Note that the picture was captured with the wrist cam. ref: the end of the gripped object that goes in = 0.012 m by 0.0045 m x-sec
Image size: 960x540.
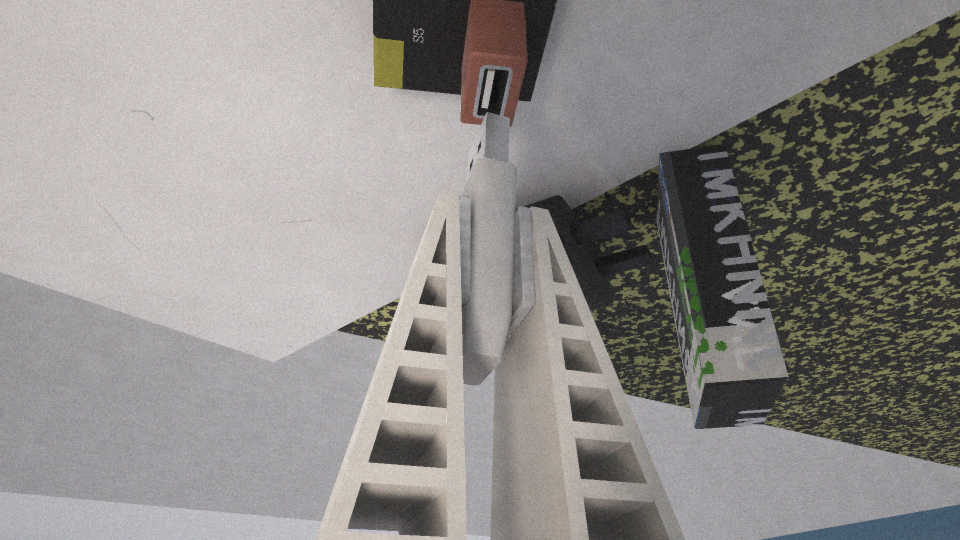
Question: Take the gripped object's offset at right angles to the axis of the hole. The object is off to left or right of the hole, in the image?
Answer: Left
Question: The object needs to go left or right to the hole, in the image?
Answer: Right
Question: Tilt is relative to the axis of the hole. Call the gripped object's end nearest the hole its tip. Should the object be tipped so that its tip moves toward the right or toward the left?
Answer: Its tip should move toward the left.
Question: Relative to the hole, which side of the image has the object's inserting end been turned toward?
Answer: Right
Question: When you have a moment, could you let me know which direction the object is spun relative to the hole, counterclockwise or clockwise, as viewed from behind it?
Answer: Clockwise
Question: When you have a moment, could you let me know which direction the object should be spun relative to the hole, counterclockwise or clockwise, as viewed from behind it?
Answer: Counterclockwise
